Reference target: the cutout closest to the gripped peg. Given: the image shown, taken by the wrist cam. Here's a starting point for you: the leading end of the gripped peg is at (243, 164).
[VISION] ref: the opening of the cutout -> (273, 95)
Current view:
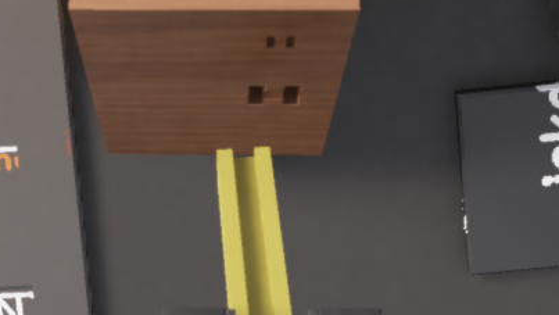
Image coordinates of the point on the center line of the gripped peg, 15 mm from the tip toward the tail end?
(253, 256)
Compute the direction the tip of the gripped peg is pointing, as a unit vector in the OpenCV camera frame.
[-0.06, -0.67, 0.74]
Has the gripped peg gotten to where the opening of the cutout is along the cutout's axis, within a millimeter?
No
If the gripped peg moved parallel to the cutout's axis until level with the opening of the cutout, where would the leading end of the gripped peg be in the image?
(242, 89)
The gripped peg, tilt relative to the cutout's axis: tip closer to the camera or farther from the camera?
Farther
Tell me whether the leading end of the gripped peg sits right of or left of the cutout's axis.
Left
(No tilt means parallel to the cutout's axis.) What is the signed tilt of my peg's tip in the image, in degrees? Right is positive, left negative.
-5°
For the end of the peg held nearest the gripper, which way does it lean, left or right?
right
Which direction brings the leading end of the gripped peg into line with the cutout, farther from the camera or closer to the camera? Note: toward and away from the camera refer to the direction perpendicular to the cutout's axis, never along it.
Farther
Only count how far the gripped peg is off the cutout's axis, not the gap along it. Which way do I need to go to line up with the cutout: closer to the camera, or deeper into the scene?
Deeper into the scene.
